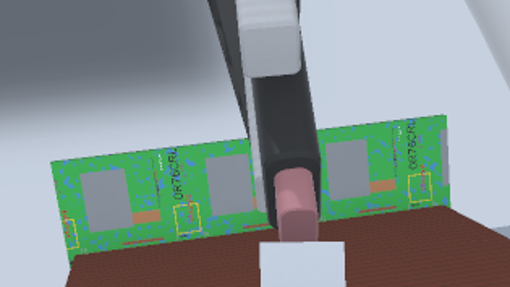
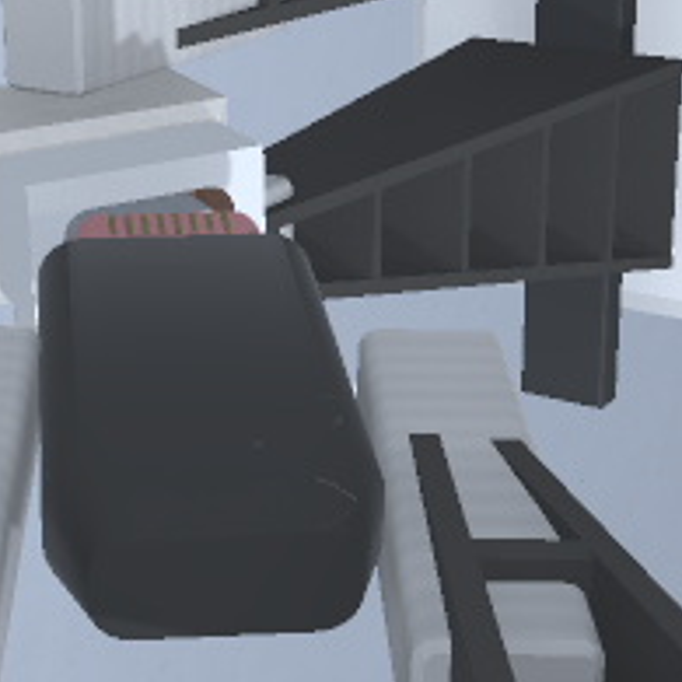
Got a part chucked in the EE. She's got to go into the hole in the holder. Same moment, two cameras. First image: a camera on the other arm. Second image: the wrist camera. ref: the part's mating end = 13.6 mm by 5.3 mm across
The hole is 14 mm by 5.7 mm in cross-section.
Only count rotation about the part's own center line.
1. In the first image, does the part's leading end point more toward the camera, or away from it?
toward
